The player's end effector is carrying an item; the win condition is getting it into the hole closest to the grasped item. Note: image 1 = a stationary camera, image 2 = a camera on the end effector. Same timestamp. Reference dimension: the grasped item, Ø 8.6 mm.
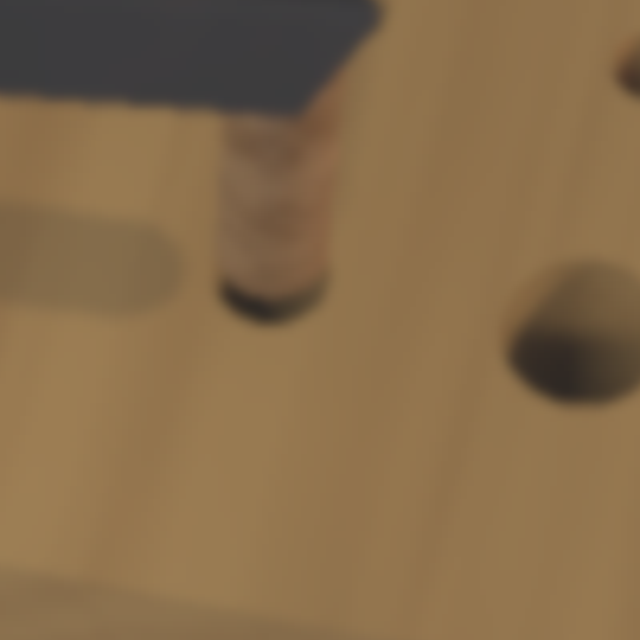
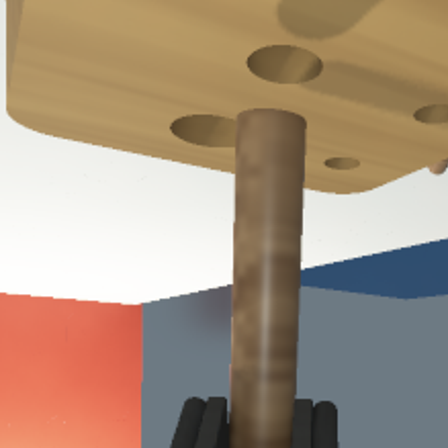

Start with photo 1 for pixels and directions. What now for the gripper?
Tilt the item's tail end 5 degrees left, pivoting on its tip. Move the item 1.5 mm to the far side. Then slide it straight in.
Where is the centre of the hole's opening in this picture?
[271, 273]
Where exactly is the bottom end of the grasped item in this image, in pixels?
[272, 247]
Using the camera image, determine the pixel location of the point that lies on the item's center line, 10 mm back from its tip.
[277, 179]
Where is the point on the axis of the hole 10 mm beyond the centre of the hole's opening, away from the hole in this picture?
[264, 207]
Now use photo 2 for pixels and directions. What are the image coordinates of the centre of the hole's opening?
[285, 65]
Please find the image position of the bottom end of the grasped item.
[271, 120]
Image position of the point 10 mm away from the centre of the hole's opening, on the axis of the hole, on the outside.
[283, 149]
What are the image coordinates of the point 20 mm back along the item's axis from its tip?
[266, 287]
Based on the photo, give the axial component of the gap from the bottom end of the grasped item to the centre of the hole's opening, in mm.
6.6
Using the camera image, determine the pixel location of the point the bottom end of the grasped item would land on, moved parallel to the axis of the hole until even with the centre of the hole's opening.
[272, 65]
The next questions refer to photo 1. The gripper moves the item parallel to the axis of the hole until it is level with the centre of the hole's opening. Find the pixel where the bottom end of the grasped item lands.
[276, 289]
